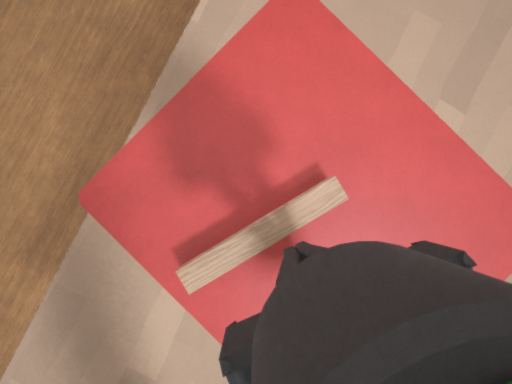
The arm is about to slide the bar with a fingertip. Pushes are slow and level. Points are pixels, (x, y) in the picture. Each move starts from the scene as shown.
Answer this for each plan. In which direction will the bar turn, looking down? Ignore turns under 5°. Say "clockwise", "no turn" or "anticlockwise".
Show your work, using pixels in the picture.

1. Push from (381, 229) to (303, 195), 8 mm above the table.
Center of mass: (262, 233)
Looking along the push, its line passes 45 mm right of the center of mass.
Pushing on the right turns it counterclockwise.
Answer: anticlockwise

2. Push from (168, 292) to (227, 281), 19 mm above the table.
Center of mass: (262, 233)
Looking along the push, its line passes 33 mm right of the center of mass.
Pushing on the right turns it counterclockwise.
Answer: anticlockwise
